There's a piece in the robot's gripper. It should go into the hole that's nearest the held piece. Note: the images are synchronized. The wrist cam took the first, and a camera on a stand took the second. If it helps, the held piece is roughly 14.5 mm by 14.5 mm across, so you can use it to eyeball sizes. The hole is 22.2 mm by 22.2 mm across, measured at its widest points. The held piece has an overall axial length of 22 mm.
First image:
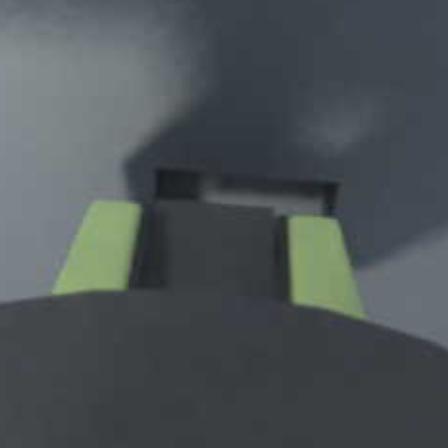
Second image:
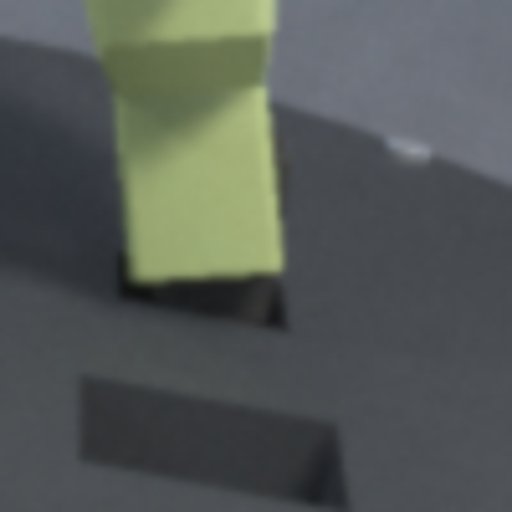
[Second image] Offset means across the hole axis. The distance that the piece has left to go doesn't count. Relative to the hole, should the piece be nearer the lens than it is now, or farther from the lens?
Farther
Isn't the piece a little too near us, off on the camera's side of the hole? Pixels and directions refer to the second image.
Yes
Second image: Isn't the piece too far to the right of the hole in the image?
Yes
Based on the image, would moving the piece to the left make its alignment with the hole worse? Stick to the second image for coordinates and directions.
No
